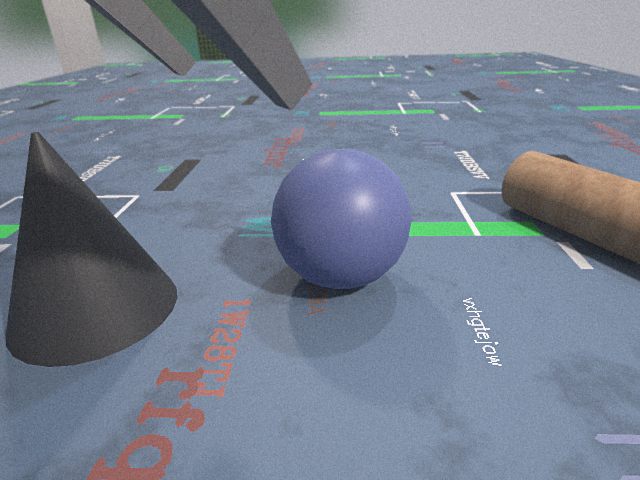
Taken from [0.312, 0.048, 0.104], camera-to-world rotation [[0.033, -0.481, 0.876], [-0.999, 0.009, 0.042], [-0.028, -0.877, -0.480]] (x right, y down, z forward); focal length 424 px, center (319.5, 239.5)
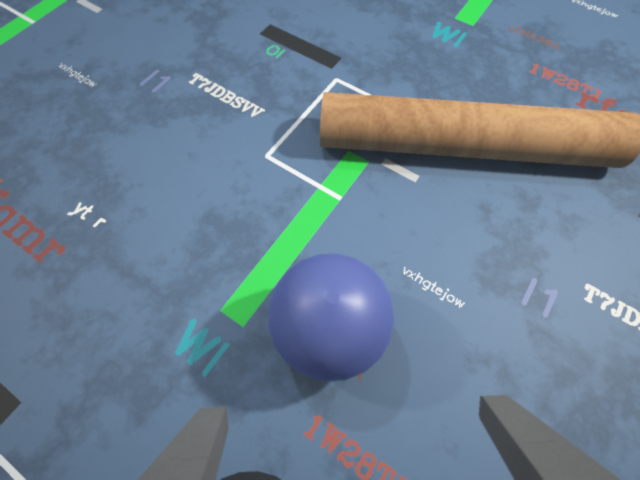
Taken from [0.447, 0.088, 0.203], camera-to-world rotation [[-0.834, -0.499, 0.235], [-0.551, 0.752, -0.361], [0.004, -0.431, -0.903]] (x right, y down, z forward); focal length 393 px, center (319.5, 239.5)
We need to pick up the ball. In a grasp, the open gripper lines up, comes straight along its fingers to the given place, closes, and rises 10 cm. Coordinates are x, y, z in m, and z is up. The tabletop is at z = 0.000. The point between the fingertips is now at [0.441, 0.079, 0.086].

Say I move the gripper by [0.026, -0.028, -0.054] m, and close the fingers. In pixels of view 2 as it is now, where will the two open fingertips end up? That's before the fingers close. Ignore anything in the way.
[247, 323] and [404, 317]

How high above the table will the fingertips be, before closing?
0.032 m

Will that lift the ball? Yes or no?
Yes

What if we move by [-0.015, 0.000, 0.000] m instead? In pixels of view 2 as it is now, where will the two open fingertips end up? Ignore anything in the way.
[272, 451] and [532, 439]

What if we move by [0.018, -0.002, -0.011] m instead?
[195, 375] and [416, 366]

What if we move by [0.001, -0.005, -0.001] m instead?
[237, 395] and [481, 385]

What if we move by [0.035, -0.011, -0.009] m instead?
[169, 321] and [381, 313]

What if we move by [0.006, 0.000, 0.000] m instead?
[211, 403] and [459, 392]
